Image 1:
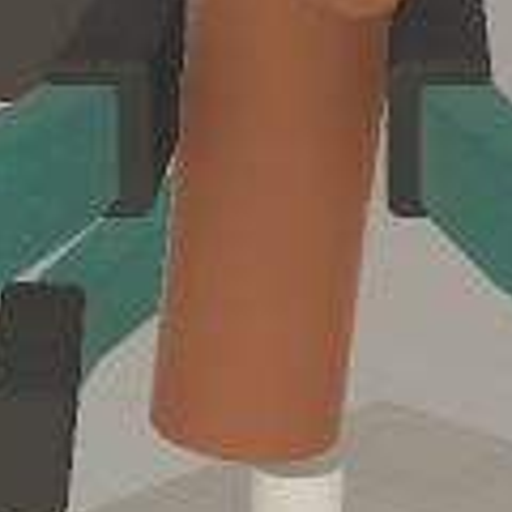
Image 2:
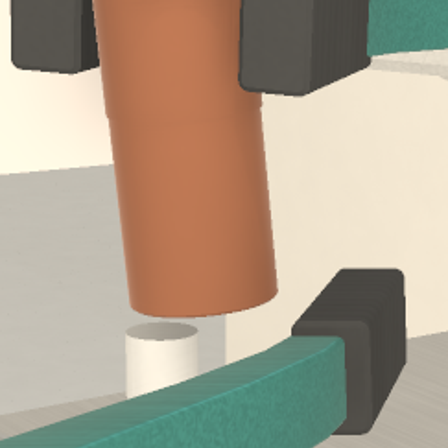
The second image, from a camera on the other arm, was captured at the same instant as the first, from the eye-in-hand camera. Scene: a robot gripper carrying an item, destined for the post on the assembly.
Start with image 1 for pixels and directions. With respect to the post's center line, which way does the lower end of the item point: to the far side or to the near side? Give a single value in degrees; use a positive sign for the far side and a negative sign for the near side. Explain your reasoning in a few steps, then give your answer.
Lower end at (244, 427)
30 mm back along its center line: (290, 34)
If it were straight, that would be at (252, 32)
The difference has a component of 0.6 px to the far side
At about 2.91 px/mm, that's 0.6 / 2.91 = 0.2 mm
Its upper end leans asin(0.2 / 30) = 0° that way
Answer: 0
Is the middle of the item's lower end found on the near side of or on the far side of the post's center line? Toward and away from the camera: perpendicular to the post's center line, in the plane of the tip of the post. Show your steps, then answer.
Image 1: lower end at (244, 427), post at (297, 461)
Image 2: lower end at (204, 300), post at (161, 331)
Let g be the gap along the axis, d the offset away from image 1's camera, and s the offset to the right in image 1
s ≈ -4.0 mm
In image 1 it looks 2.4 mm out along the axis: 0.93 g + 0.37 d = 2.4
In image 2 it looks 3.0 mm out along the axis: 0.96 g - 0.25 d + 0.08 s = 3.0
Solving: g = 3.1 mm, d = -1.3 mm
Answer: near side
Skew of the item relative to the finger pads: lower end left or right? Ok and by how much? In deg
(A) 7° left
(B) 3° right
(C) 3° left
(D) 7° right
A
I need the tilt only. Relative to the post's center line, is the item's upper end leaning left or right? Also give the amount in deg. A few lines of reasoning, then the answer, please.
Lower end at (244, 427)
30 mm back along its center line: (290, 34)
If it were straight, that would be at (252, 32)
The difference has a component of 38.0 px right
At about 13.96 px/mm, that's 38.0 / 13.96 = 2.7 mm
Its upper end leans asin(2.7 / 30) = 5° that way, so its lower end points left
Answer: 5° right
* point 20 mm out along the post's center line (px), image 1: (303, 204)
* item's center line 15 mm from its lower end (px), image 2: (189, 150)
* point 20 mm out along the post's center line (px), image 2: (158, 130)
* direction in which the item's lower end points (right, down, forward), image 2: [0.04, 0.97, 0.25]
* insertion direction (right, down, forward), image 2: [-0.05, 0.97, 0.25]
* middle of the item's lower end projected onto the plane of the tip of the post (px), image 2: (205, 330)
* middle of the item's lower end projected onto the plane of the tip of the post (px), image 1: (244, 466)
